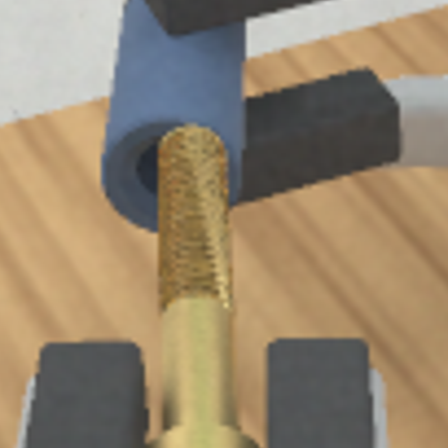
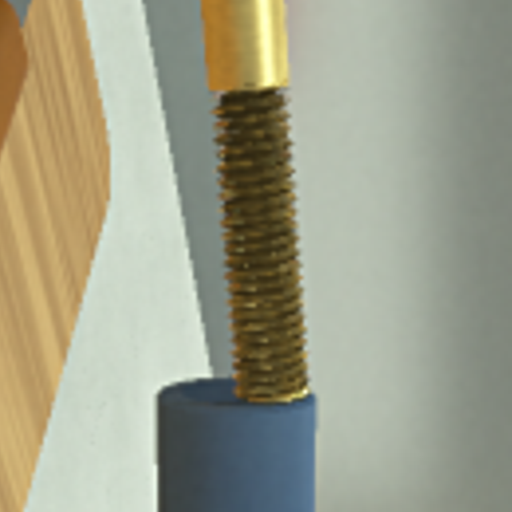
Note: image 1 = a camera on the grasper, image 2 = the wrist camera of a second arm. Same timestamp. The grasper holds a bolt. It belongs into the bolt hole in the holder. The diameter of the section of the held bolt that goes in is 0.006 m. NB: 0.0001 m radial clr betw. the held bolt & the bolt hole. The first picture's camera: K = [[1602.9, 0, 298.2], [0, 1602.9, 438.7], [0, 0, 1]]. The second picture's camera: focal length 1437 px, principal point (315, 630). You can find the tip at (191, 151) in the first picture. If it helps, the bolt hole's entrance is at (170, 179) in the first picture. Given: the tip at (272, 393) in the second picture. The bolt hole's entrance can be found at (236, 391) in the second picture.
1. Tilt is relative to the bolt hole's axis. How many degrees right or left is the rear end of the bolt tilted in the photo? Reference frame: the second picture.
5° left.
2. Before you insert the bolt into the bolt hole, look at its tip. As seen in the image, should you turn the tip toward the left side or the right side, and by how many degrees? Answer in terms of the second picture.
The left side, 5 degrees
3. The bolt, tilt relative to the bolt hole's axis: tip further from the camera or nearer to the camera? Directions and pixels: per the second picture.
further
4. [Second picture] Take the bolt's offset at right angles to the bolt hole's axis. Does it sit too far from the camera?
No.
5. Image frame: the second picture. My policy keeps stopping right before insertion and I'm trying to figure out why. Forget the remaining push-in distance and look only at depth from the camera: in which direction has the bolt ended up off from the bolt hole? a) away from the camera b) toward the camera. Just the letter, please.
b
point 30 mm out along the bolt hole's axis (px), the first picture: (152, 398)
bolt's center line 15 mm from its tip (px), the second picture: (257, 192)
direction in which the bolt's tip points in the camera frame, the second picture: [0.06, 0.91, 0.40]
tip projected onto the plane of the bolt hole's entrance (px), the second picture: (272, 398)
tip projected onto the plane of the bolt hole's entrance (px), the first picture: (191, 149)
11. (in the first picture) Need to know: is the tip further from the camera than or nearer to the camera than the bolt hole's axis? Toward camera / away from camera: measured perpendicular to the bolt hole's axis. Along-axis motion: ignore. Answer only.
nearer
